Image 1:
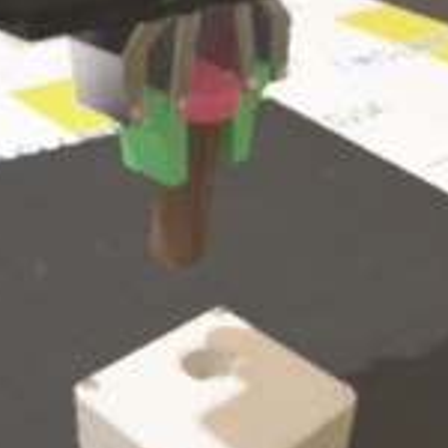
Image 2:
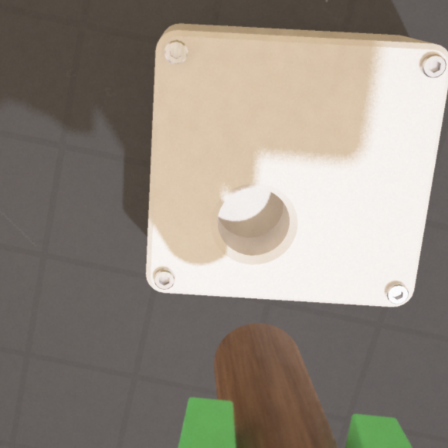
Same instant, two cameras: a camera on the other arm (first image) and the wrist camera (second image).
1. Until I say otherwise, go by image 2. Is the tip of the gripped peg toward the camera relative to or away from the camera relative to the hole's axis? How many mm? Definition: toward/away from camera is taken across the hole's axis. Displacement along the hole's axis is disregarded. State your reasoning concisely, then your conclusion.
Image 2: tip at [256, 361], hole at [254, 224]
Image 1: tip at [177, 252], hole at [207, 360]
Let g be the gap along the axis, d the offset away from image 2's camera, and s the offset to the right in image 2
s ≈ -6.1 mm
In image 2 it looks 30.9 mm out along the axis: 0.36 g + 0.93 d + 0.04 s = 30.9
In image 1 it looks 39.3 mm out along the axis: 0.77 g + 0.3 d - 0.56 s = 39.3
Solving: g = 39.5 mm, d = 18.2 mm
Answer: Away, 18.2 mm
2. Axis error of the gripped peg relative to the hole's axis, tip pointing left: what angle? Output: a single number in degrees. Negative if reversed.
+2
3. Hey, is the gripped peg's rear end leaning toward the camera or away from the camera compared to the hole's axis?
Toward
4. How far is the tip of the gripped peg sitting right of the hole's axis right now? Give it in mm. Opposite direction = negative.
-6.1
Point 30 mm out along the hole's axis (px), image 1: [210, 296]
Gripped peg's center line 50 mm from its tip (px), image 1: [190, 132]
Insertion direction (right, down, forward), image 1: [-0.06, 0.80, 0.60]
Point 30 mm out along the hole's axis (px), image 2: [265, 269]
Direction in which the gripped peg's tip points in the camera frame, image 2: [0.02, -0.16, 0.99]
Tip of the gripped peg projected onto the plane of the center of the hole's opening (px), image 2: [244, 286]
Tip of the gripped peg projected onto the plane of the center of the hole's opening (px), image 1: [175, 336]
